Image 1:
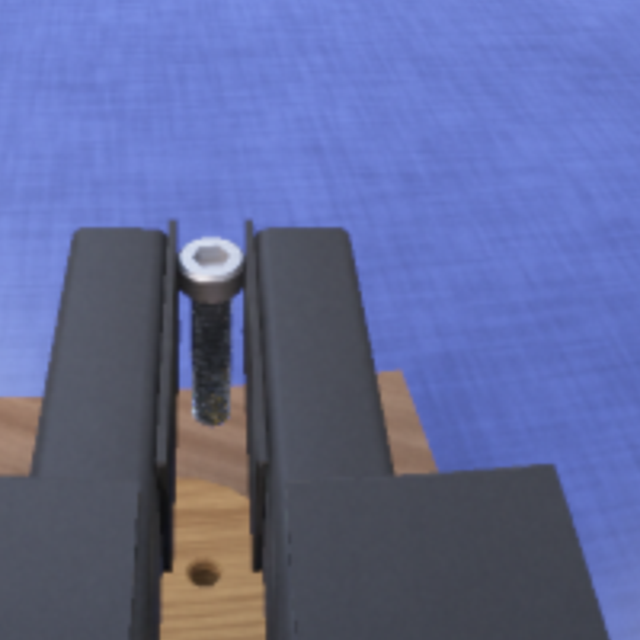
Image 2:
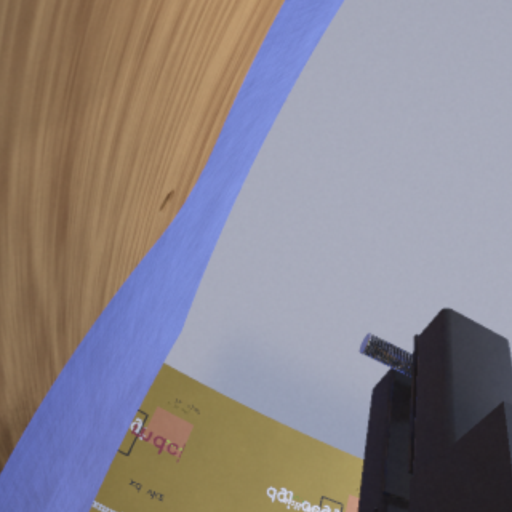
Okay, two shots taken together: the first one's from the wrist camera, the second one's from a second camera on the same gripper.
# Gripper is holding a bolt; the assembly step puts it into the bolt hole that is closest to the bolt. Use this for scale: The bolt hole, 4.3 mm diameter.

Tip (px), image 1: (211, 413)
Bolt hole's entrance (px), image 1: (204, 573)
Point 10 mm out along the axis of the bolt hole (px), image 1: (205, 533)
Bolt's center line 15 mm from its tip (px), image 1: (211, 305)
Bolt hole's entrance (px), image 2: (166, 202)
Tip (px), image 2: (364, 342)
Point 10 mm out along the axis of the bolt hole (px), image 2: (214, 230)
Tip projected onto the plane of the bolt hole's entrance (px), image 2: (148, 221)
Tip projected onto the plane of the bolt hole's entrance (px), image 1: (206, 612)
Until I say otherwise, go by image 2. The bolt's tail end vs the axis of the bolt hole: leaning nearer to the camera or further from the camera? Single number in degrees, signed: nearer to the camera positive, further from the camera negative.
0
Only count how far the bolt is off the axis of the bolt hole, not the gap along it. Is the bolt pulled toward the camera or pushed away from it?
pulled
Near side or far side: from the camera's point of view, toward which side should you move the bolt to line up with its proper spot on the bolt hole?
Far side
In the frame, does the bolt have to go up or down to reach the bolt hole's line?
It has to go up in the frame.
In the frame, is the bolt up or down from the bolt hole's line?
It's down from the line in the frame.
